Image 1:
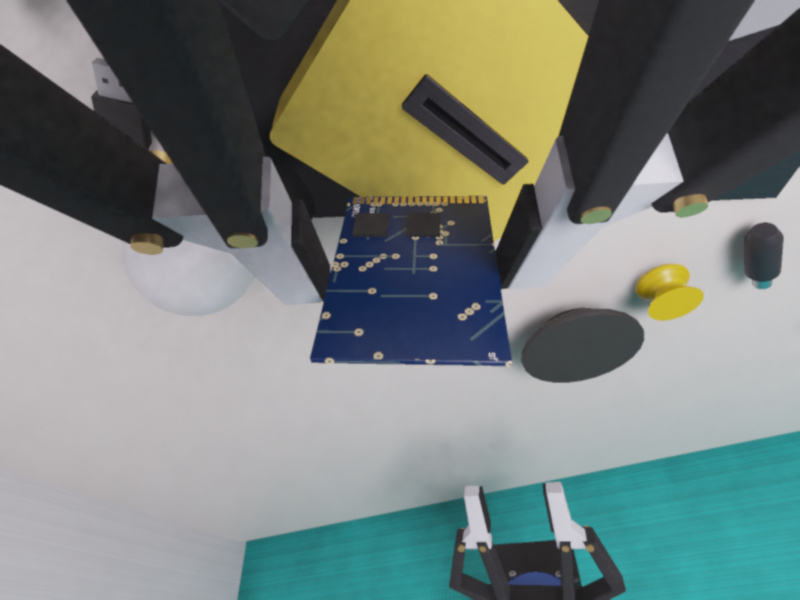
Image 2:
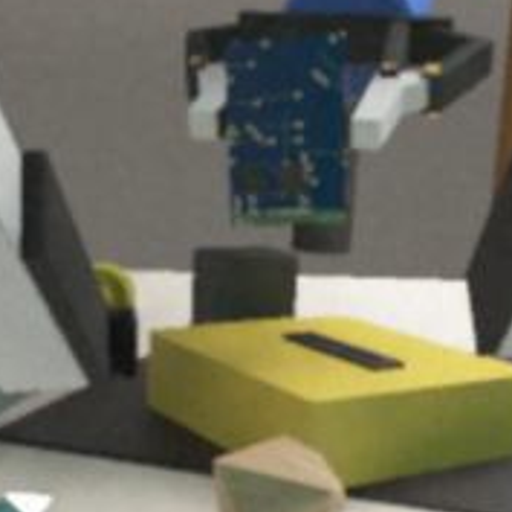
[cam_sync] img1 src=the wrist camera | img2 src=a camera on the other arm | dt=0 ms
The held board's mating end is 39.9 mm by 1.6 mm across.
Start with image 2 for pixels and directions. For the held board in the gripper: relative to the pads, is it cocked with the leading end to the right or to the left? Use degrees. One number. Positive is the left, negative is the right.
-6
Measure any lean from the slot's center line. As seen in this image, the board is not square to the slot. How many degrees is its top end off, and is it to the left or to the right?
5 degrees, to the left
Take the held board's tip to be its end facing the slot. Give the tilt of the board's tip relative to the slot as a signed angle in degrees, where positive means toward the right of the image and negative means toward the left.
+5°
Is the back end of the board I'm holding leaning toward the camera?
No.
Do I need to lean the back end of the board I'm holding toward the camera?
Yes.
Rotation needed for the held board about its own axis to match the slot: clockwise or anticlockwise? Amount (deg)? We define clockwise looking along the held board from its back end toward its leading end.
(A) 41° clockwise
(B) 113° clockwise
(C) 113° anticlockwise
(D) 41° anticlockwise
A
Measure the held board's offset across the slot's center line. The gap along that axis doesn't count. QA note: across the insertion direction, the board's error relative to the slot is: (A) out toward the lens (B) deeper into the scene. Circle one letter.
B
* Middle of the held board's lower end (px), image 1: x=417, y=198
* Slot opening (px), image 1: x=469, y=136
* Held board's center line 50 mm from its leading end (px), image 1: x=411, y=327
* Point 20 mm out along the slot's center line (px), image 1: x=478, y=167
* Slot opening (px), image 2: x=340, y=346
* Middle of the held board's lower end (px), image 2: x=288, y=224
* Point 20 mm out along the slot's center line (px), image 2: x=345, y=287
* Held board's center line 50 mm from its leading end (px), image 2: x=284, y=69
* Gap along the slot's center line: 39 mm
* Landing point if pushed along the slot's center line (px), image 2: x=282, y=338
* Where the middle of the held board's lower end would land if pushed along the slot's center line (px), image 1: x=408, y=132
